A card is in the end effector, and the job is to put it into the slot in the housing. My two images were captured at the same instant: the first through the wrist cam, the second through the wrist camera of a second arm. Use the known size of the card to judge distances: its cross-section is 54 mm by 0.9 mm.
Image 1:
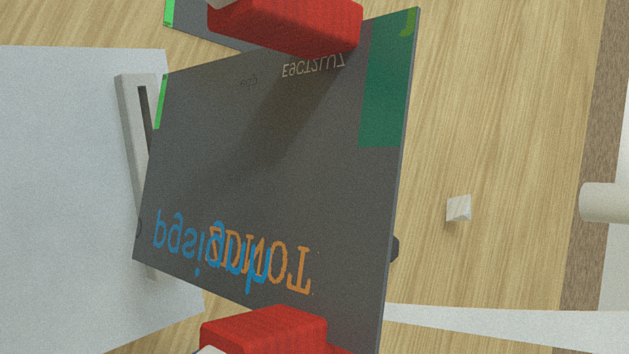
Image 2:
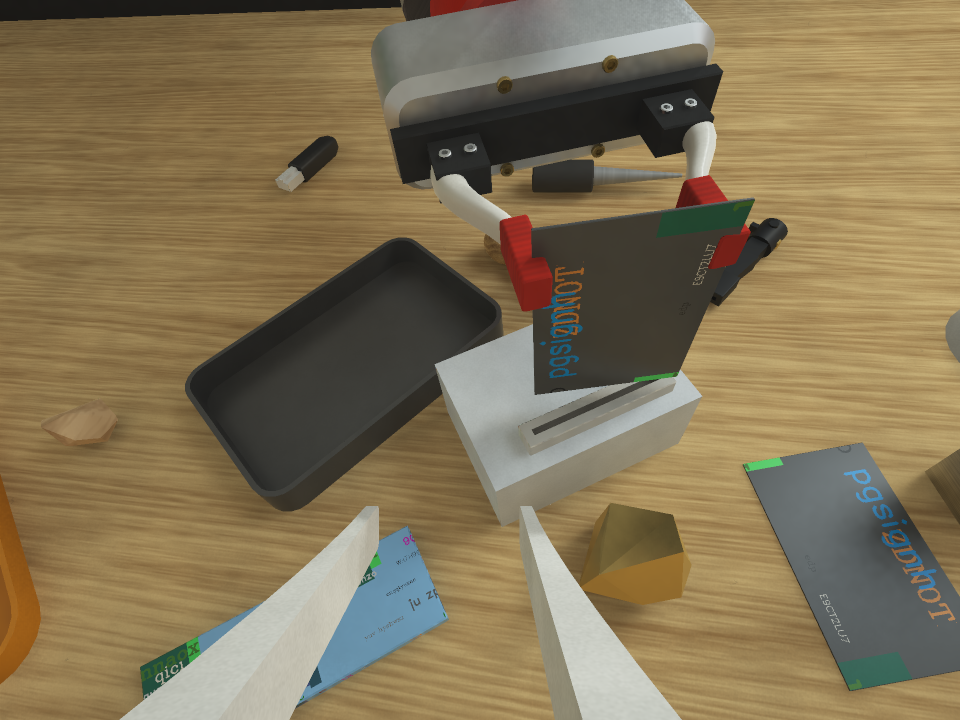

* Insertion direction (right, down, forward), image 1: [-0.67, -0.02, 0.74]
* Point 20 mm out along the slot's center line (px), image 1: (186, 179)
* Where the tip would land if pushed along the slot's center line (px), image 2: (603, 391)
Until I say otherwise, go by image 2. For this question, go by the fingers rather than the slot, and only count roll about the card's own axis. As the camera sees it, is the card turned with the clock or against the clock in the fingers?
with
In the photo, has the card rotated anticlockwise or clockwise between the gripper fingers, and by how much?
It has rotated 8° clockwise between the fingers.
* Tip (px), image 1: (148, 165)
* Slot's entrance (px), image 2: (598, 403)
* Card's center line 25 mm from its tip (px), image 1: (192, 167)
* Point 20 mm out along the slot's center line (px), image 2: (603, 374)
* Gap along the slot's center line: 4.6 mm
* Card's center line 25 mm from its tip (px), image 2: (612, 349)
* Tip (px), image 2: (605, 385)
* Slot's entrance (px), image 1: (156, 178)
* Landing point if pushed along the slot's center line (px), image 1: (142, 165)
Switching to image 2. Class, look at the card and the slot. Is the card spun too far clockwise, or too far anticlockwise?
clockwise
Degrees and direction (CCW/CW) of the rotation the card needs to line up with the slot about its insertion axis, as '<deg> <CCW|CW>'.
19 CCW
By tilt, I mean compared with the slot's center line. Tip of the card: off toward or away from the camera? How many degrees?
Away, 3°
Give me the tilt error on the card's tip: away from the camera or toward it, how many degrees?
Away from the camera, 3°
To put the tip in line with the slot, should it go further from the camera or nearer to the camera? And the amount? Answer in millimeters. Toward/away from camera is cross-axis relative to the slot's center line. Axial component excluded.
Nearer, 5.7 mm
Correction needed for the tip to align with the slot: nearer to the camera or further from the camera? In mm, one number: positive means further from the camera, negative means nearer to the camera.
-5.7
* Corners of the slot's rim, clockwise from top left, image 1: (137, 85), (145, 85), (174, 264), (166, 267)
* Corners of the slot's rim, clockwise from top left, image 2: (531, 429), (658, 372), (662, 377), (534, 435)
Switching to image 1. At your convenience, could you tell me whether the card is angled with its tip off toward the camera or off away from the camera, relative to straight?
Toward
